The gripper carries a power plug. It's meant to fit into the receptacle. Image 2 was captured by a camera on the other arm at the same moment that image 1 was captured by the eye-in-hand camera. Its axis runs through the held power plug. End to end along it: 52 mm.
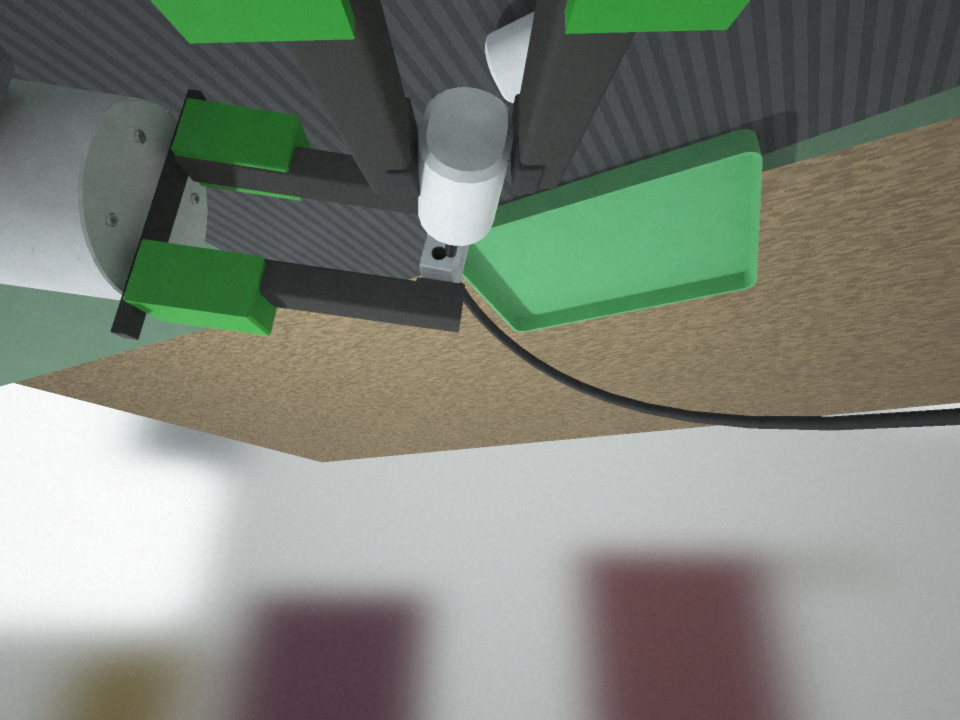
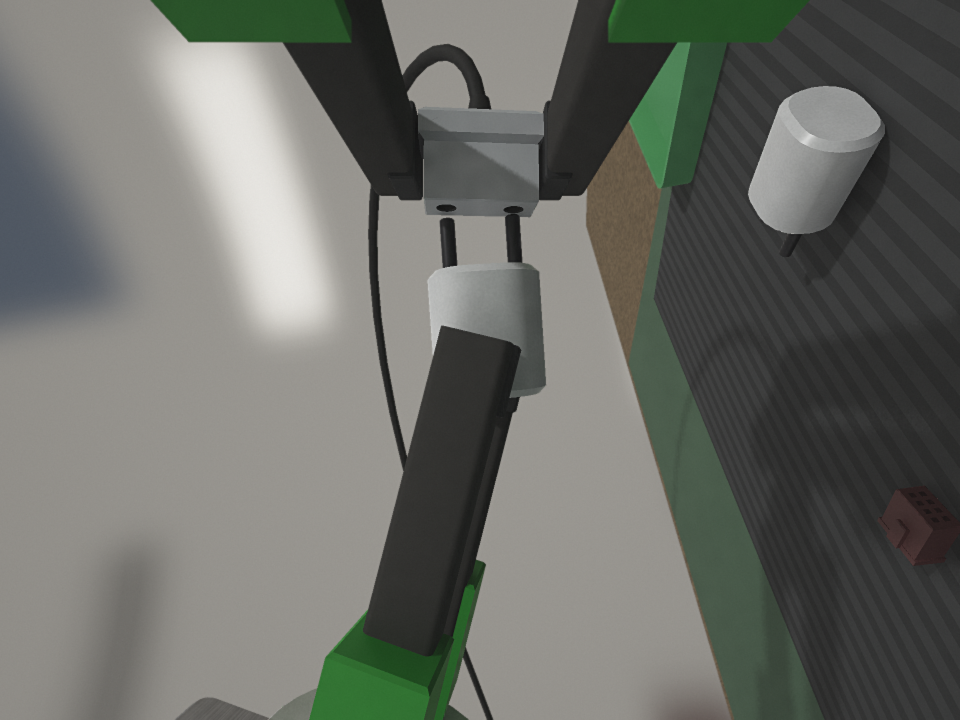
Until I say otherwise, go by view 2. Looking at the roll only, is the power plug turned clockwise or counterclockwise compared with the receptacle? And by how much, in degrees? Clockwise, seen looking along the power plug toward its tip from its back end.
counterclockwise, 2°
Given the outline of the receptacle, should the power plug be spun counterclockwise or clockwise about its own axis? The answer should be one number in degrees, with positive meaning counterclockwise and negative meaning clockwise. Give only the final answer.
-2
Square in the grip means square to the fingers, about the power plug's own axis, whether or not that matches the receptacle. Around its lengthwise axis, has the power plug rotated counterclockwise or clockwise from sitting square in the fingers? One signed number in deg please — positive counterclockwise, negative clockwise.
-11
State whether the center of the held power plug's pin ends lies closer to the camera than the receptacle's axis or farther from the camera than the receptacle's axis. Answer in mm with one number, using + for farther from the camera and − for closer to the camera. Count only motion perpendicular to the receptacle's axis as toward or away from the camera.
4.0
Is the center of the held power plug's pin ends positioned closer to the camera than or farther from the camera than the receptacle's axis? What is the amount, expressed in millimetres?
farther, 4.0 mm
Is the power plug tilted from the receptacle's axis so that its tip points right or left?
left
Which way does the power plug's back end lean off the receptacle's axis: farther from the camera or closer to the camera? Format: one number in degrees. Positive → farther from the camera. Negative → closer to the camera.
5
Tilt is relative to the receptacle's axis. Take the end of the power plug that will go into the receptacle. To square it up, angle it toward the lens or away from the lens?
Away from the lens
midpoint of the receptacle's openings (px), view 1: (444, 230)
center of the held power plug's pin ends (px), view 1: (455, 231)
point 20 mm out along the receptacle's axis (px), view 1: (441, 200)
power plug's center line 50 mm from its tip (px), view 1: (467, 132)
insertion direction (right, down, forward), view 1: [-0.02, 0.24, 0.97]
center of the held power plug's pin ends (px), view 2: (479, 217)
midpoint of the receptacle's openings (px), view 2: (480, 208)
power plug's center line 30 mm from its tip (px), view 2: (486, 320)
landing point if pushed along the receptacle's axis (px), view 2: (479, 214)
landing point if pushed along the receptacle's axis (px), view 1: (455, 232)
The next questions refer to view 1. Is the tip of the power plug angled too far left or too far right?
Too far left
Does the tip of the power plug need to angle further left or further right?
Further right
